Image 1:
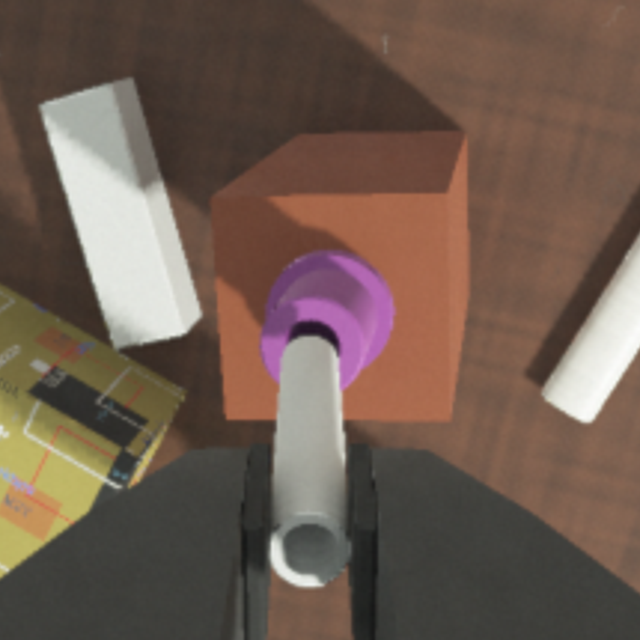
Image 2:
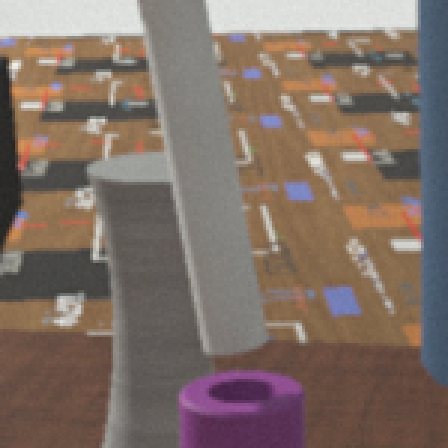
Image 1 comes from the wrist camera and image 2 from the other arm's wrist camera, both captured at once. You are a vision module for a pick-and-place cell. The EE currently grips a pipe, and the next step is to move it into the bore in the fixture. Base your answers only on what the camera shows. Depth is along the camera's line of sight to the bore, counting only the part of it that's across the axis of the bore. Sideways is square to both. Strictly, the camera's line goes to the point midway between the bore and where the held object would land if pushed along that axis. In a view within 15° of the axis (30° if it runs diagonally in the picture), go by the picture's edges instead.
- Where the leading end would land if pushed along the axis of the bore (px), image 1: [316, 350]
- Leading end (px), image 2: [235, 343]
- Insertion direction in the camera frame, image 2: [0.00, 0.97, 0.22]
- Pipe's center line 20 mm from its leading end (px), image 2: [202, 166]
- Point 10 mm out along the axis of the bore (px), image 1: [298, 371]
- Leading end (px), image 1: [309, 363]
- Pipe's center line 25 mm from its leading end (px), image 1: [309, 432]
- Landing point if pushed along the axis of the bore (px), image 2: [236, 390]
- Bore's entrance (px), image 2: [242, 391]
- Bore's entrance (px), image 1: [311, 347]

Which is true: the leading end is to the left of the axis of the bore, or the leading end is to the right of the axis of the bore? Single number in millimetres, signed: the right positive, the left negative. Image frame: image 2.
-0.6

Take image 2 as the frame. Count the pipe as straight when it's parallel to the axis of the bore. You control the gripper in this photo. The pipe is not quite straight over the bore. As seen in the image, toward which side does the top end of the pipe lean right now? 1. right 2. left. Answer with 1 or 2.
2
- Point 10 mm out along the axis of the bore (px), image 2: [240, 303]

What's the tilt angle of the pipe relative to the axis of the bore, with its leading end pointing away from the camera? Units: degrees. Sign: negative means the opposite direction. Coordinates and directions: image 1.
4

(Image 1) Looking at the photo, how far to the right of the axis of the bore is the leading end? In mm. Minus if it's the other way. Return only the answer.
0.7

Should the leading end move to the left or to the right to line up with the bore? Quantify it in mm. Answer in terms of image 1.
0.7 mm left
